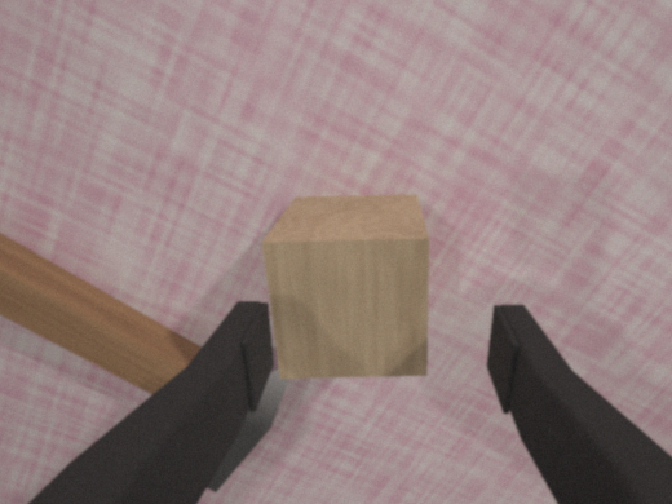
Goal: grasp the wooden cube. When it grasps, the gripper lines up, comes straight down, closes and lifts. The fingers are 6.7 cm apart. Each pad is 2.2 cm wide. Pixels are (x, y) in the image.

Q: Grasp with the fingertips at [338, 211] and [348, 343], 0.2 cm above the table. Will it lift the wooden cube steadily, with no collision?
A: No
